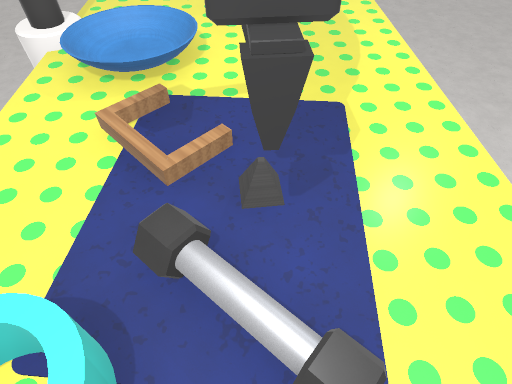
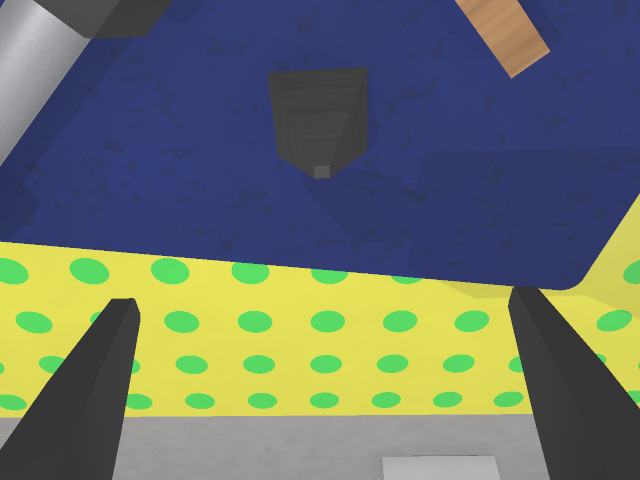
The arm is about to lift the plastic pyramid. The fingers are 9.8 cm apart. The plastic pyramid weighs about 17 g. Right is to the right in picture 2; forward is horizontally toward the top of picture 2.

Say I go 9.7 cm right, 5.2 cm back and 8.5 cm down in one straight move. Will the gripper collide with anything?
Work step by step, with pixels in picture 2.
Path of the gripper's tip: (323, 300) to (540, 229)
Height above the table: 9.4 cm to 0.9 cm
Nothing is in the way.
Answer: No
